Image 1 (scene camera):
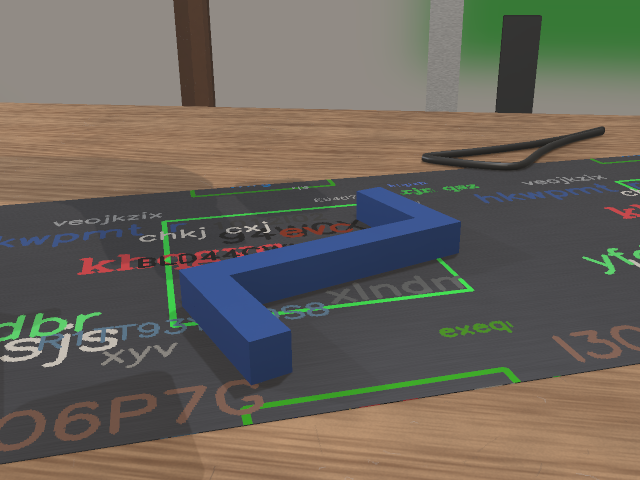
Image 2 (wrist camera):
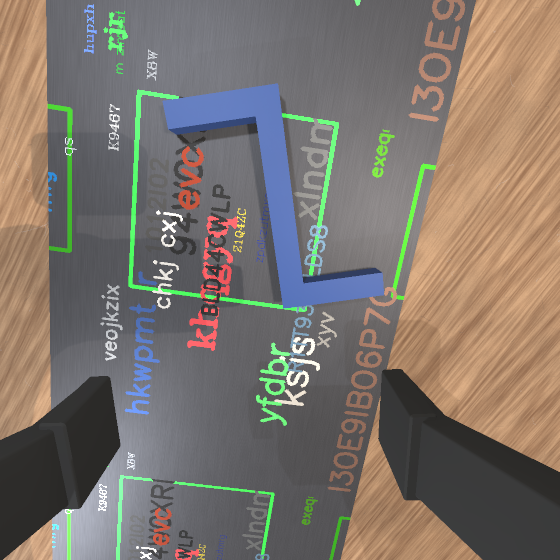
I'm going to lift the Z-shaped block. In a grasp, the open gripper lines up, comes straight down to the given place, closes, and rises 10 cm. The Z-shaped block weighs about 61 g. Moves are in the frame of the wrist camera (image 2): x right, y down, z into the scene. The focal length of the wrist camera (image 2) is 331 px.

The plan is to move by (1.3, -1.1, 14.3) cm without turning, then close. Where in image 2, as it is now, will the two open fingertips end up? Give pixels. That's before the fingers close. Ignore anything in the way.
(231, 319) and (339, 316)

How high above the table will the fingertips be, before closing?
0.7 cm

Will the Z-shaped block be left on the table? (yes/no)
yes

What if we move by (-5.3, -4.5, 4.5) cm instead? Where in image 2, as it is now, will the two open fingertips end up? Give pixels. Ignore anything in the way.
(45, 266) and (226, 262)

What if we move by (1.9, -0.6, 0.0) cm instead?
(180, 390) and (443, 384)
